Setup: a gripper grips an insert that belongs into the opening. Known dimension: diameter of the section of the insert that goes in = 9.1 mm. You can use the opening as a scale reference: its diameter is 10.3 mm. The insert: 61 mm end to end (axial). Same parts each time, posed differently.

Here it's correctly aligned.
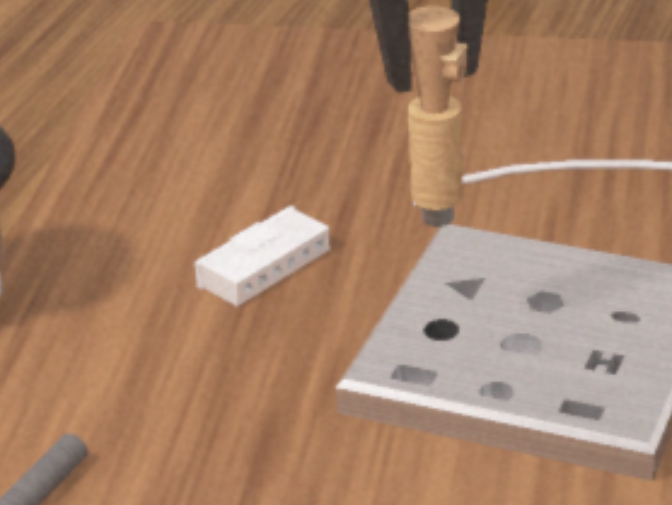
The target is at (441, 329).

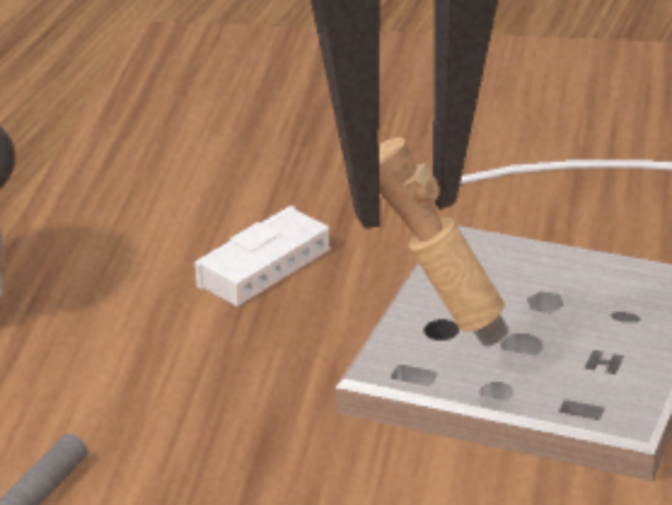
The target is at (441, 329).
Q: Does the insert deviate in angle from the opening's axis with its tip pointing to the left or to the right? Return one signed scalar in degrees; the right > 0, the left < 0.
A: 28
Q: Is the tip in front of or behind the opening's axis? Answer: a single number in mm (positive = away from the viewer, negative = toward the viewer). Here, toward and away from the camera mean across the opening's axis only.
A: -20.4
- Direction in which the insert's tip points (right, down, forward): [0.50, 0.82, 0.30]
